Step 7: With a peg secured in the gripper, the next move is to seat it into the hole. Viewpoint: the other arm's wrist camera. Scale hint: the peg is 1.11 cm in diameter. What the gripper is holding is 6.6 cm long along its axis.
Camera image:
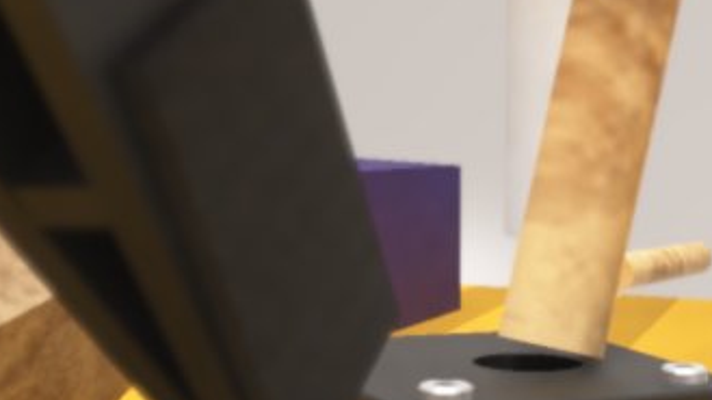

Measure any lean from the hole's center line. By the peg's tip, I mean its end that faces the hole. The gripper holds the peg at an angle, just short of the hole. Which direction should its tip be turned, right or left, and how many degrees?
Right, 11 degrees
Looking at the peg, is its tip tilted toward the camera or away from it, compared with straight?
toward
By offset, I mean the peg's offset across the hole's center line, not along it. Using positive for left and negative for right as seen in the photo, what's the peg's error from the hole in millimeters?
-2 mm
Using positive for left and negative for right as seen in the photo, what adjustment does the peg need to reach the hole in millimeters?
+2 mm
